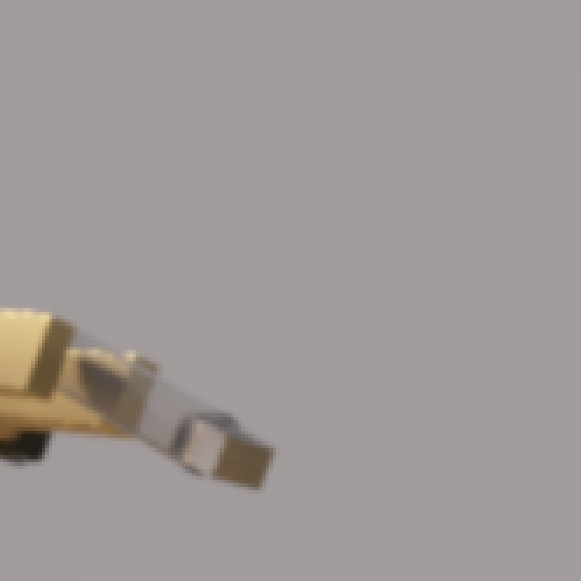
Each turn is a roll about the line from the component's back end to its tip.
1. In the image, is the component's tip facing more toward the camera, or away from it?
Toward

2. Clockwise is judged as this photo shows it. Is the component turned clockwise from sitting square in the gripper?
No

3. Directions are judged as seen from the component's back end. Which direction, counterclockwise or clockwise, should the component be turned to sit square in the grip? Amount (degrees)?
7° counterclockwise

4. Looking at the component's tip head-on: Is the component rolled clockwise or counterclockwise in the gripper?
Counterclockwise
